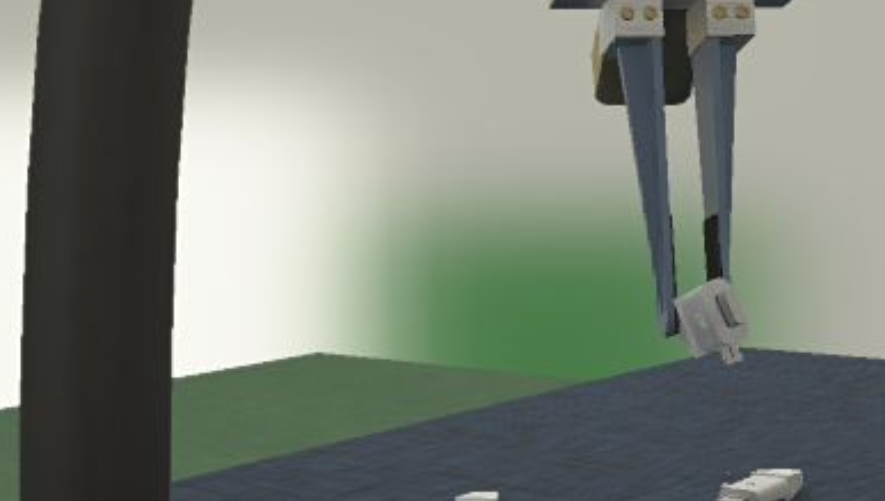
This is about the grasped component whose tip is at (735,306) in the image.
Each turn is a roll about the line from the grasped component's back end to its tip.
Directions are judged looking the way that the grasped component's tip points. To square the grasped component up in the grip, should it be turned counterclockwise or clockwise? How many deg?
Counterclockwise, 20 degrees
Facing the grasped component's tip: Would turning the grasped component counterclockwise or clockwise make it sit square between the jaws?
Clockwise
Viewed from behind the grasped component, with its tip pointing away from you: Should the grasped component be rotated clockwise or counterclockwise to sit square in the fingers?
Counterclockwise
